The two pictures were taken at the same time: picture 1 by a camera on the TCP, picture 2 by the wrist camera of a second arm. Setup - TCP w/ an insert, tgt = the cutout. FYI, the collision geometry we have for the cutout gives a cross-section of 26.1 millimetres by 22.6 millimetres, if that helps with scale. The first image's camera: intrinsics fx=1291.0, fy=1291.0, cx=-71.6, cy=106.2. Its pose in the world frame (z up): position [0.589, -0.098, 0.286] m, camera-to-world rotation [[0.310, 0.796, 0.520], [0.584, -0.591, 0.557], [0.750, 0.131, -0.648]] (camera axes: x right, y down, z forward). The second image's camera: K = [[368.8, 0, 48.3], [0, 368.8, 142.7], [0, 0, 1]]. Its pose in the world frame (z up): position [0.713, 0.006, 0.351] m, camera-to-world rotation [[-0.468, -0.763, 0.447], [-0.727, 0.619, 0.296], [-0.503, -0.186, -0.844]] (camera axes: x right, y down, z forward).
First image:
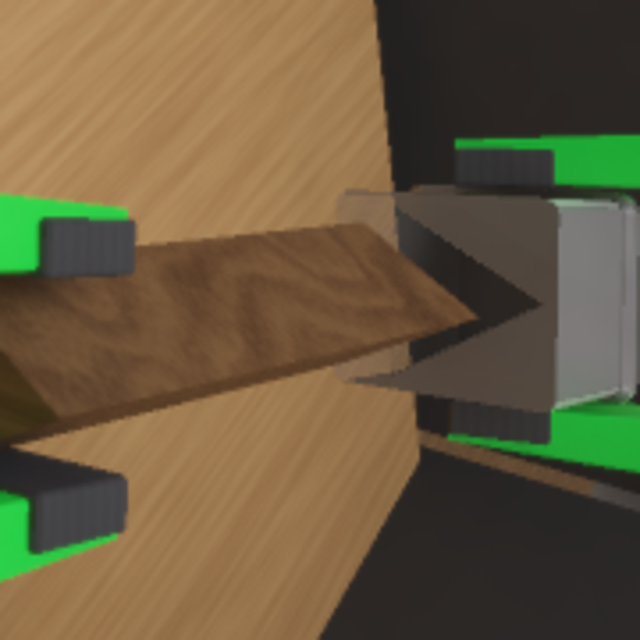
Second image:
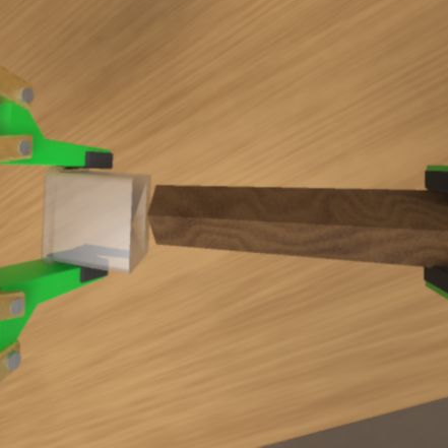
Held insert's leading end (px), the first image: (395, 300)
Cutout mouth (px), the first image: (438, 294)
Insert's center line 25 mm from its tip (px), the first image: (308, 317)
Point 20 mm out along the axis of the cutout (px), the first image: (374, 299)
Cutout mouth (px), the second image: (141, 218)
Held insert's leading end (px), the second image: (153, 214)
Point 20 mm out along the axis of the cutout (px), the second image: (204, 226)
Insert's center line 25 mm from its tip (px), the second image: (231, 218)
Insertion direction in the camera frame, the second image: [-0.90, -0.03, 0.43]
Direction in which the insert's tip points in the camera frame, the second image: [-0.91, 0.03, 0.42]
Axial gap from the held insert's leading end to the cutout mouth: 3.1 mm
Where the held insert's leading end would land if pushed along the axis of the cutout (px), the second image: (144, 213)
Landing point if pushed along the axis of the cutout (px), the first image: (405, 299)
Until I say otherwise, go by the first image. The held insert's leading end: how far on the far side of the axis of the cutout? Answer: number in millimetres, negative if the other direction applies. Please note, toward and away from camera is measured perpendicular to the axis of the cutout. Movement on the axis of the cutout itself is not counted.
5.3
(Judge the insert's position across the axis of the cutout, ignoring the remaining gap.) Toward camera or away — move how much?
5.3 mm toward the camera.
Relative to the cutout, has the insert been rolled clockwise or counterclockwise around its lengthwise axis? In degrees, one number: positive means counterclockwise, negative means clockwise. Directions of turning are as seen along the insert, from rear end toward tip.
-5.9
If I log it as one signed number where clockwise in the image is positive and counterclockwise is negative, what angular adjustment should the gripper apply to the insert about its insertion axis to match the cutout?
-5.9°
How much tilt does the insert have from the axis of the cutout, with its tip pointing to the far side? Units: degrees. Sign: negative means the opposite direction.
-0.9
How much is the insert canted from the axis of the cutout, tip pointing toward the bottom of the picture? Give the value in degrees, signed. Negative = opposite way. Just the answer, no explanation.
-3.1
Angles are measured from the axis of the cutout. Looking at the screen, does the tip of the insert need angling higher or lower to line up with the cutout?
Lower
